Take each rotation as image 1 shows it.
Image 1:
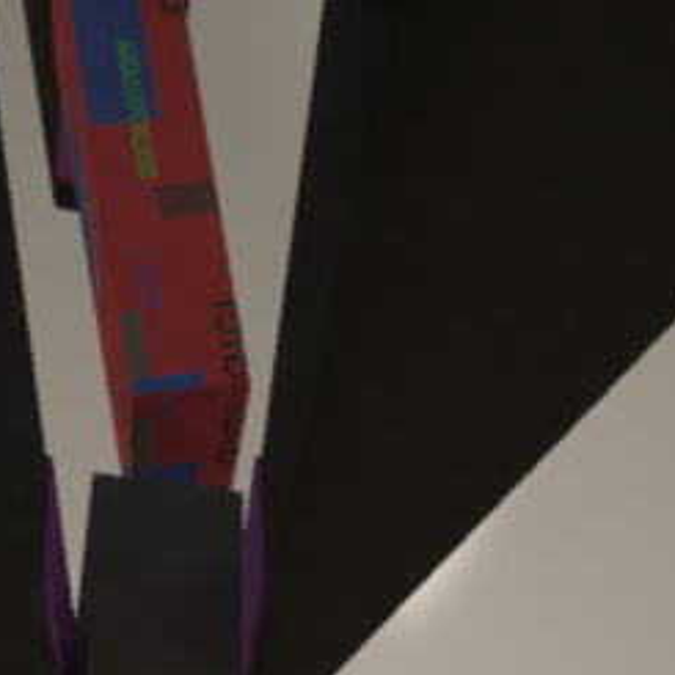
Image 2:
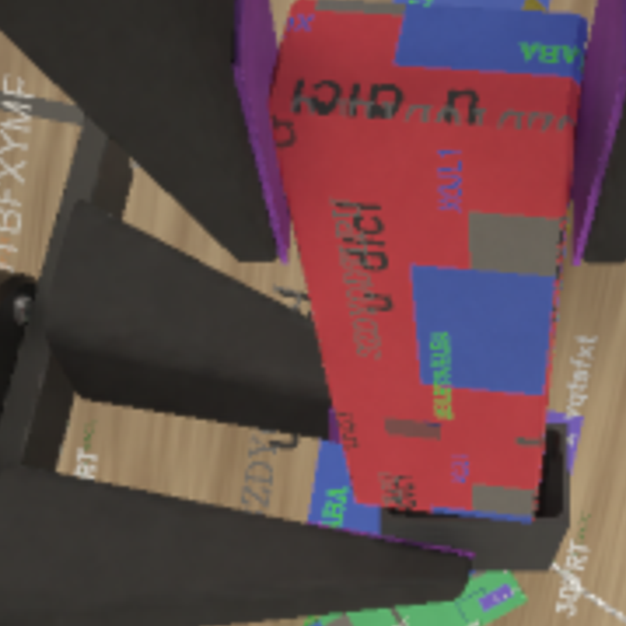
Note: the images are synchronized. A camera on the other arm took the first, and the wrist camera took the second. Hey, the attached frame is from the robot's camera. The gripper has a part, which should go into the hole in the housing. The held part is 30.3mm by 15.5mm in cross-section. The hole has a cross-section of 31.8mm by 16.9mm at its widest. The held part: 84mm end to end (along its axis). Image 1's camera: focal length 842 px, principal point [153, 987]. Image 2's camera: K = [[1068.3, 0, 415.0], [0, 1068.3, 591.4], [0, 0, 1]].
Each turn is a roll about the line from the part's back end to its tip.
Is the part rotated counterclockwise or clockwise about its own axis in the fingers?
counterclockwise
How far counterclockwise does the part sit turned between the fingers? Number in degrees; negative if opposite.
+8
